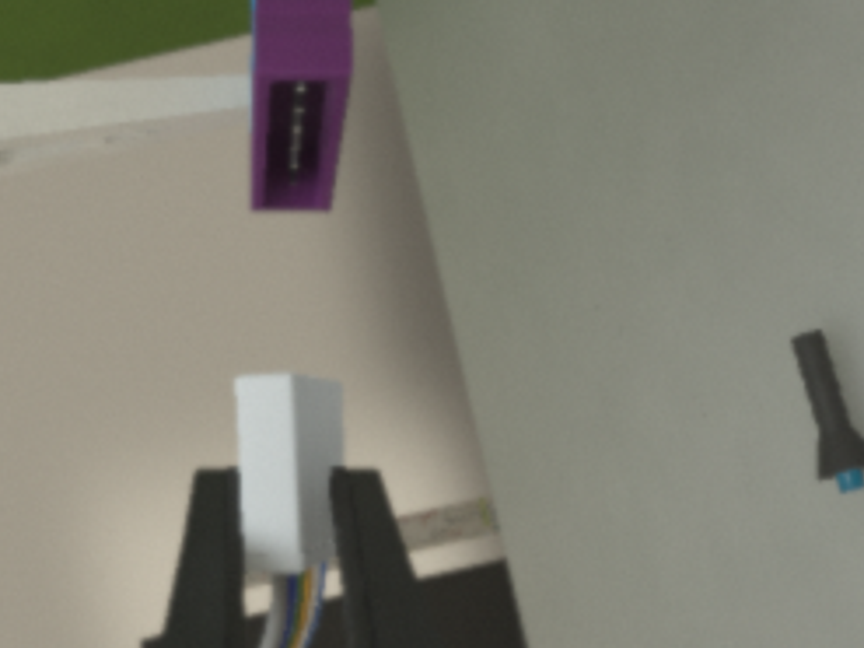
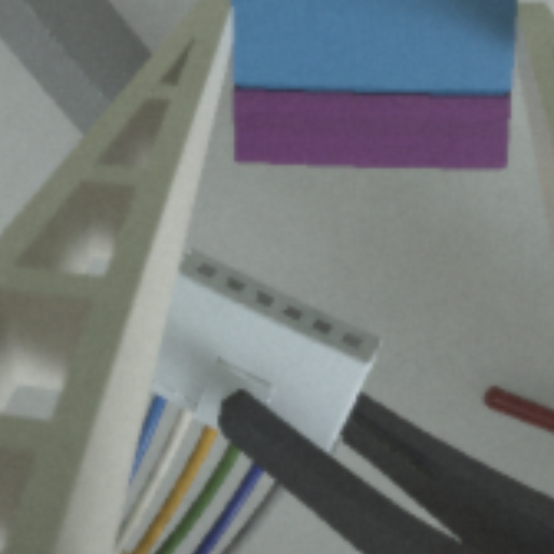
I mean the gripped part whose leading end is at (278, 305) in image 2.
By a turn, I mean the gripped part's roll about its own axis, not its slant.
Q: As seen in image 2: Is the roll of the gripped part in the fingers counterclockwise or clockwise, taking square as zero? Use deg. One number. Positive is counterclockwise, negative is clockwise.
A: -16
